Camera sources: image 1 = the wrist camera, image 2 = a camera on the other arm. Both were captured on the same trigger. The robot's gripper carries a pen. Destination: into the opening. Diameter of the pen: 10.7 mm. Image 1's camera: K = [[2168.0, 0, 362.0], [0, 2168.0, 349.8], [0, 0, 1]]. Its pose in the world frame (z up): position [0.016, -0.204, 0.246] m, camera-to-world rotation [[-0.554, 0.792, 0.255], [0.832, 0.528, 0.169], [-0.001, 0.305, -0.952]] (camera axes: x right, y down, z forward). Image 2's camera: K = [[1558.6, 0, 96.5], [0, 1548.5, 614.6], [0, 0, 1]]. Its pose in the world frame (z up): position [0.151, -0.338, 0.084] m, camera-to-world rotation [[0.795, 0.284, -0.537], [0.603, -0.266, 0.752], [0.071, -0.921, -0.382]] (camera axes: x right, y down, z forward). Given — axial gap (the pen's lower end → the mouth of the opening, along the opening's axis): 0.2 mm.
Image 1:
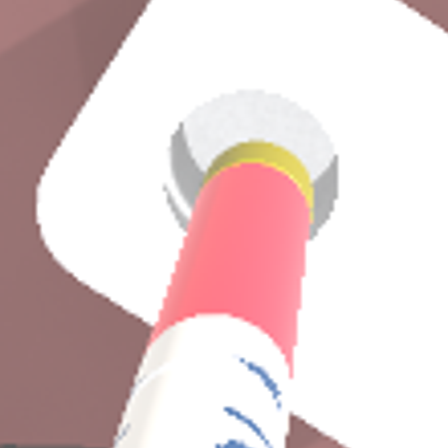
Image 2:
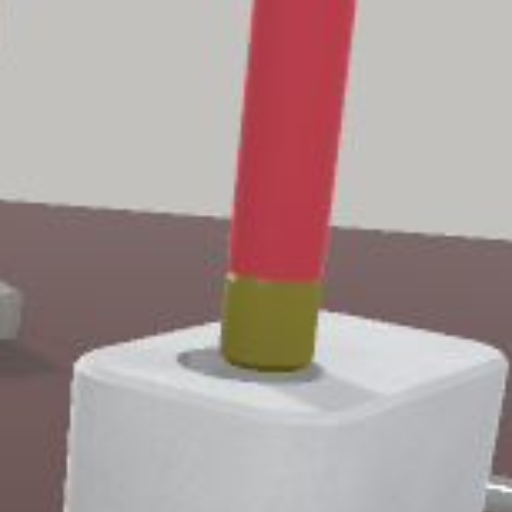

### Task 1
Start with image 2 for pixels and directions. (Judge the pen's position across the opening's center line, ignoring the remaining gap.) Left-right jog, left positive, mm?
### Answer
1.5 mm
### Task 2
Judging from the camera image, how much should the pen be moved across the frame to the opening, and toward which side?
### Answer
1.5 mm toward the left
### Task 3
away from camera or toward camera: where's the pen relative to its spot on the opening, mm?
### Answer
away from camera, 0.7 mm
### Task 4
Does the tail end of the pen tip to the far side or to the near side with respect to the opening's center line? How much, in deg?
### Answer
Near side, 0.3°
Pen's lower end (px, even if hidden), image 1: [257, 193]
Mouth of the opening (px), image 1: [251, 177]
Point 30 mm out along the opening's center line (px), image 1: [233, 260]
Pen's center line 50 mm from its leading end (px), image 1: [222, 350]
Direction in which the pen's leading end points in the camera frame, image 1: [0.01, -0.30, 0.95]
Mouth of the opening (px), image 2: [250, 364]
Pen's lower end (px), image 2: [264, 363]
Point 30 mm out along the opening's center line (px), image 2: [281, 88]
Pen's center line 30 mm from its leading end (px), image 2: [295, 87]
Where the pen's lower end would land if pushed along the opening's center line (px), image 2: [264, 364]
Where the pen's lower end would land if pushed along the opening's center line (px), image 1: [257, 193]
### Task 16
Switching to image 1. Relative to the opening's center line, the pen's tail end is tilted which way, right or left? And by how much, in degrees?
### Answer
Left, 0.3°
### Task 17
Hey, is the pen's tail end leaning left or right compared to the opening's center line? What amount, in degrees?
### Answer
Left, 0.3°
